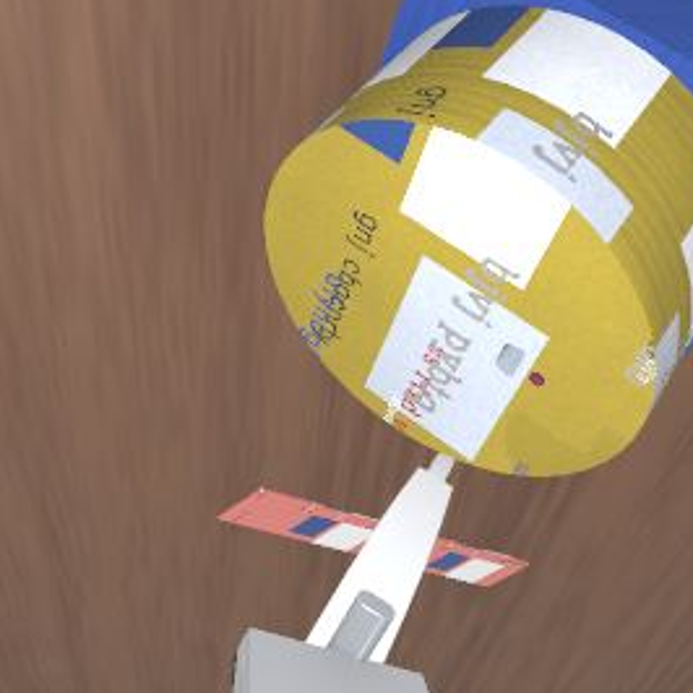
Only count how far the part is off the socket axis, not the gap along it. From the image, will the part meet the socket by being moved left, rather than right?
Yes

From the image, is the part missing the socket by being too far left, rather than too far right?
No

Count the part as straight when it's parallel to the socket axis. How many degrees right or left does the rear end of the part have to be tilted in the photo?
4° left.

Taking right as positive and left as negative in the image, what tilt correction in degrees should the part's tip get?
4°

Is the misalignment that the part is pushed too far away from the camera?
No

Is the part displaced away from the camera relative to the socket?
No

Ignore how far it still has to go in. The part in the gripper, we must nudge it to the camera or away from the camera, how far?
Away from the camera, 1.5 mm.

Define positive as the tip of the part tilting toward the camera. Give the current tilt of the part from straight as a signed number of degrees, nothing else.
-21

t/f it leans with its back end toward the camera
true
